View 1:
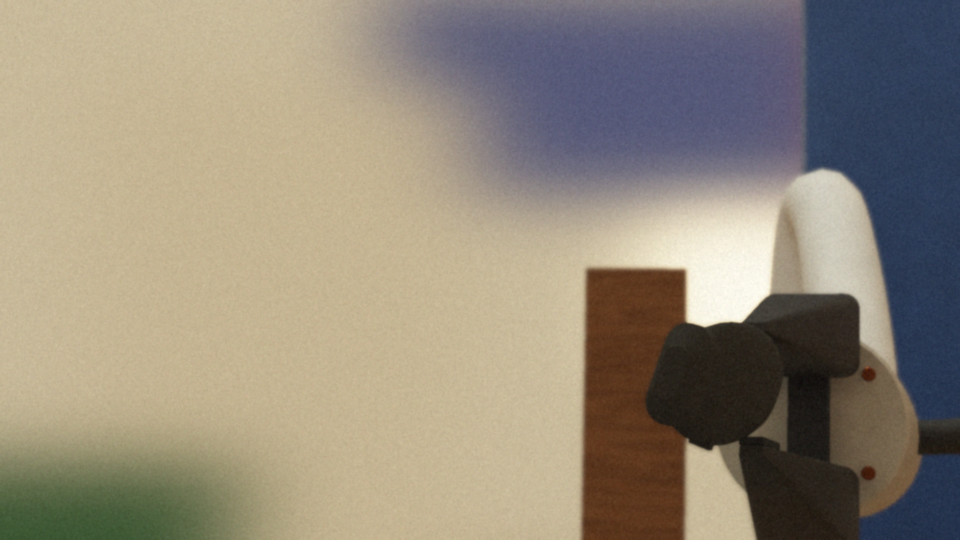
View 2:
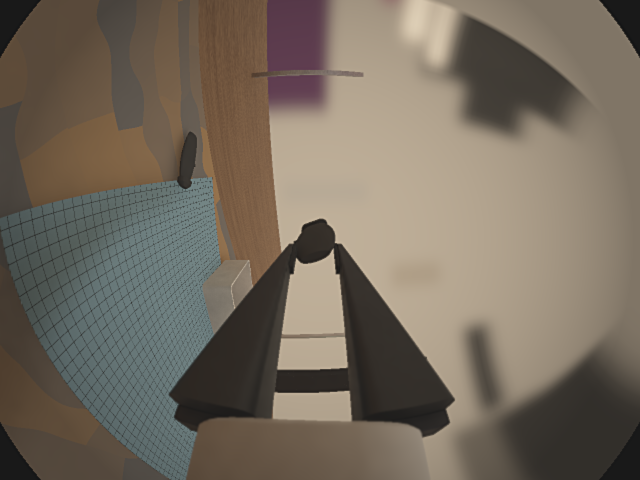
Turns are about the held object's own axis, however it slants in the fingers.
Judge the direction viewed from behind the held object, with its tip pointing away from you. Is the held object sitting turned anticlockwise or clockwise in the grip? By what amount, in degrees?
anticlockwise, 19.6 degrees

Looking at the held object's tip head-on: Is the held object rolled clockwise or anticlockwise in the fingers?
clockwise

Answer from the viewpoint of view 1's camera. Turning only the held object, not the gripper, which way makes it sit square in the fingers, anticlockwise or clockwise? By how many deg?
anticlockwise, 19.6 degrees

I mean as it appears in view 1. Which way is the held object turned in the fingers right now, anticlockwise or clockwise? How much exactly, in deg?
clockwise, 19.6 degrees
